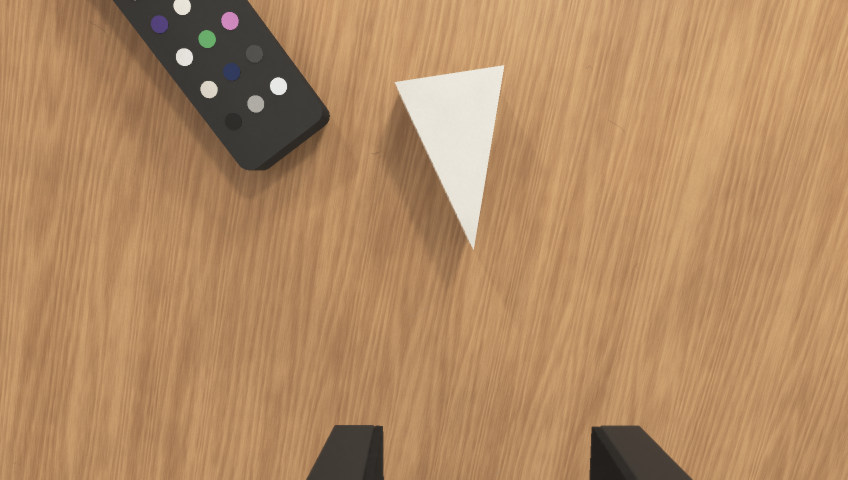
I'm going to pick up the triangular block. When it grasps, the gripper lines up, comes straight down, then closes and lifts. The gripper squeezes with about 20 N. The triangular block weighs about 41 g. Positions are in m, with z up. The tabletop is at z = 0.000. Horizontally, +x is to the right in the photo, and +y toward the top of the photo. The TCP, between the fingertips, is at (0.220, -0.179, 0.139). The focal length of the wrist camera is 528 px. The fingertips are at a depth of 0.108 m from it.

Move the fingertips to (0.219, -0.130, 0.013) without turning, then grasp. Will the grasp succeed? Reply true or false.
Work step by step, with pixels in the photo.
Open fingertips: (405, 198) and (503, 198)
Their height above the table: 0.013 m
Way in: clear.
The fingers overlap it by 0.018 m from their tips.
Width at the pads: 0.017 m
Once gripped, the pads press on it about 15° from head-on.
Weight: about 41 g
Center of mass: (455, 136), 0.025 m horizontally from the middle of where it's gripped
The pads can hold that.
Answer: true
